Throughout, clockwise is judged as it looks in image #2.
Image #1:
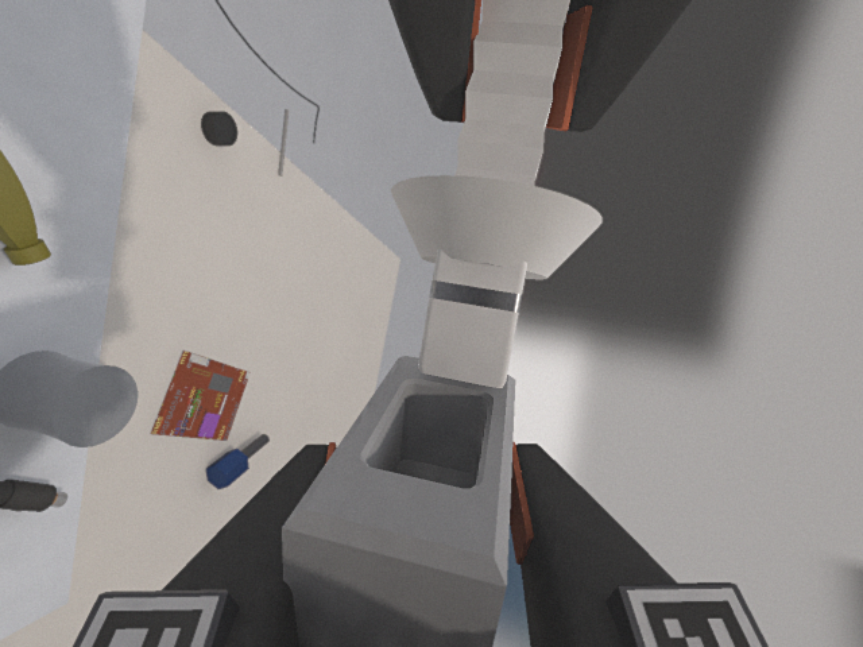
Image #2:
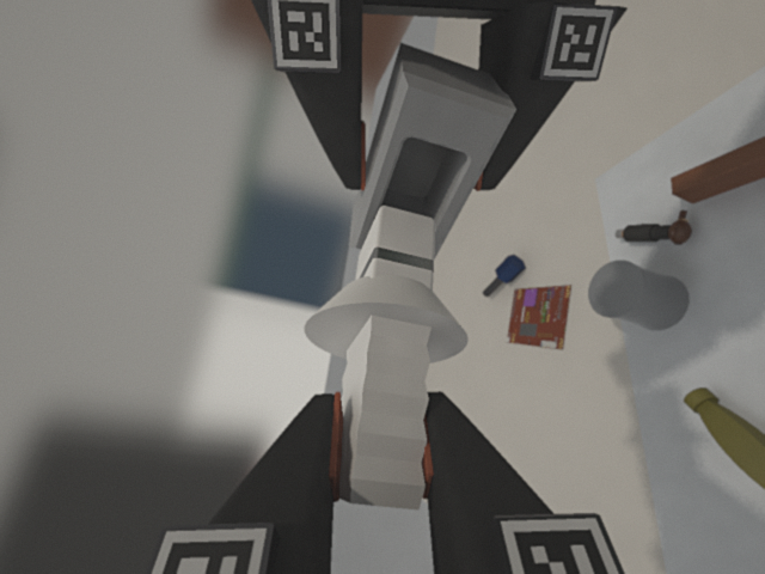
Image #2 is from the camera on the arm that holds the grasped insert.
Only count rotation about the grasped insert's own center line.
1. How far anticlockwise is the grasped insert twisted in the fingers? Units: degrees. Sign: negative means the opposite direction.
-15

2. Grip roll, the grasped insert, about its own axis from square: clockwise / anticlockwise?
clockwise
